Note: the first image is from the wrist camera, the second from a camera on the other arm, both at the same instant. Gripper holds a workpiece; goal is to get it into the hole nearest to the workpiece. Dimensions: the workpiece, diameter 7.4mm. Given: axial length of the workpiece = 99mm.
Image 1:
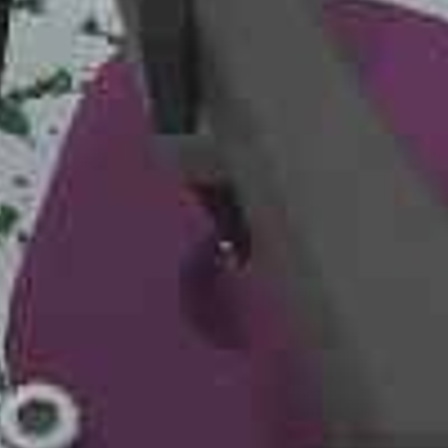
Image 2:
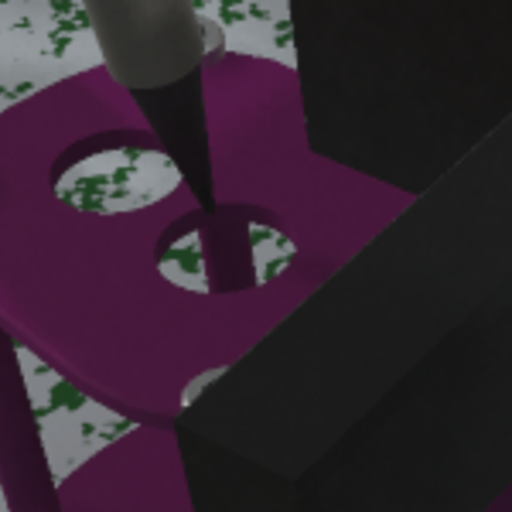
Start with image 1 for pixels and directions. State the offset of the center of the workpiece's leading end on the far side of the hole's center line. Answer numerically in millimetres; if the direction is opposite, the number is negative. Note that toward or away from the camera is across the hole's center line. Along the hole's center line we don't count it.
0.4
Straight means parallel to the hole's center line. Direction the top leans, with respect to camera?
Away from the camera.
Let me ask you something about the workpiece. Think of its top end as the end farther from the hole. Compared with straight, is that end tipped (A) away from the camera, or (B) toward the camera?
A
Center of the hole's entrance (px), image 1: (254, 287)
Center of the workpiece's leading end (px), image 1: (246, 259)
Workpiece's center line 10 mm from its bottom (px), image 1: (224, 181)
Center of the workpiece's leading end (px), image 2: (210, 212)
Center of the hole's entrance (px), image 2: (225, 246)
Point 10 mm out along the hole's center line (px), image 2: (206, 140)
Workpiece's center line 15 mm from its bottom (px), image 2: (155, 54)
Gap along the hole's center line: 3.5 mm
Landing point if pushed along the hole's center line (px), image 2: (217, 248)
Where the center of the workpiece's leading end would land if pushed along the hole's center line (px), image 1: (247, 282)
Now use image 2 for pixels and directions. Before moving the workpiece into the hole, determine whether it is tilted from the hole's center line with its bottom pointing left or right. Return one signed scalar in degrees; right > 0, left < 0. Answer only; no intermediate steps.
7
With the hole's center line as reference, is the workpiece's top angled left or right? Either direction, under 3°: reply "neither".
Left
